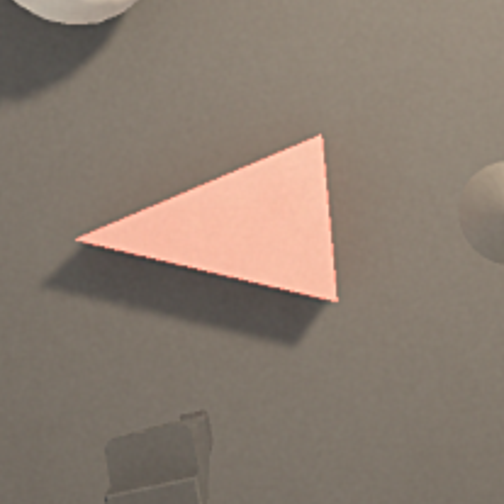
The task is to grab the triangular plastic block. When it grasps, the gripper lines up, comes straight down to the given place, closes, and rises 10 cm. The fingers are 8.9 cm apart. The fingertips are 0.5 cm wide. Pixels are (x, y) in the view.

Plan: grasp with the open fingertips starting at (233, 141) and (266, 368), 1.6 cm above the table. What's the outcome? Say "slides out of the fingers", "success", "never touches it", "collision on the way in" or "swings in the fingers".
success
